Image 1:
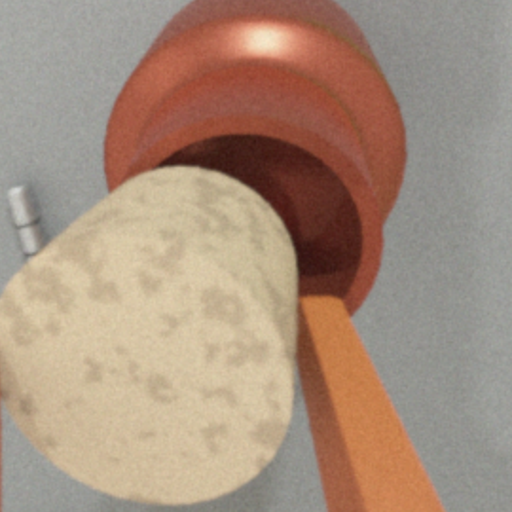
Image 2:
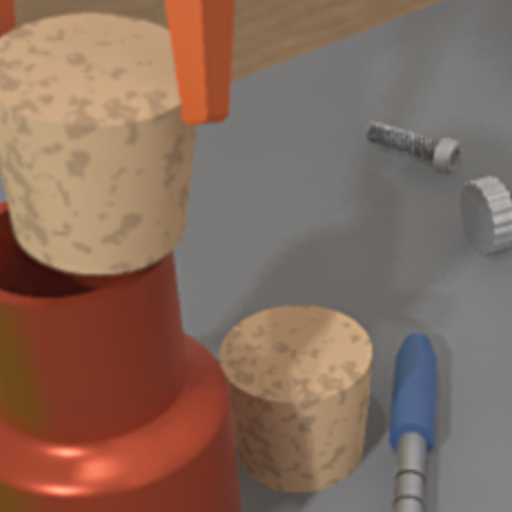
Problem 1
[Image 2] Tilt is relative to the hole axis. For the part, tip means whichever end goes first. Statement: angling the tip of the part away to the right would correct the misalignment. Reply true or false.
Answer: true
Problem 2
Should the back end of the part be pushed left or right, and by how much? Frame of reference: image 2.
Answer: Left, 5°
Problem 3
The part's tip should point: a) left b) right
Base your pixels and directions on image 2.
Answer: b
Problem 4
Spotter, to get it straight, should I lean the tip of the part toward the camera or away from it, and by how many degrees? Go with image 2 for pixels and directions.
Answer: Toward the camera, 3°
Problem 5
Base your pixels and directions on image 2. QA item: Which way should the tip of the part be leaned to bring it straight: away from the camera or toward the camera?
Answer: The tip should be leaned 3° toward the camera.
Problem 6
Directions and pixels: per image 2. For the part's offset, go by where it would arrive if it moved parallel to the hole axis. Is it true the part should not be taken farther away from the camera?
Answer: No
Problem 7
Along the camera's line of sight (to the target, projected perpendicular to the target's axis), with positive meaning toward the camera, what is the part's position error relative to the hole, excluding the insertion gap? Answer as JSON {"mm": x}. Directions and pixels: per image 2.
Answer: {"mm": 2}
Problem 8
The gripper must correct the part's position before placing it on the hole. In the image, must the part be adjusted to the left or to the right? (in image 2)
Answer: To the left
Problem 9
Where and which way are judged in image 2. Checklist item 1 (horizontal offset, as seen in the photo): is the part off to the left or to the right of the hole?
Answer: Right
